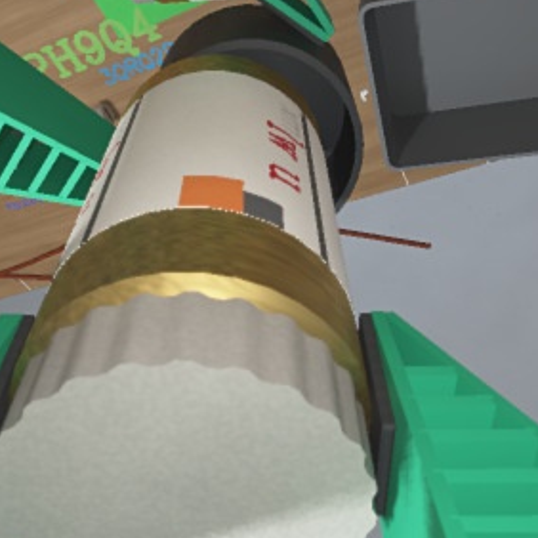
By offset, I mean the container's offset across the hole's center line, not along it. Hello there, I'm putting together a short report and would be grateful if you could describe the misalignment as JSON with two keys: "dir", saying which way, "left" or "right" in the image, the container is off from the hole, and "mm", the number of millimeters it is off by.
{"dir": "left", "mm": 7.0}
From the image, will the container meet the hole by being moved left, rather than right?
No
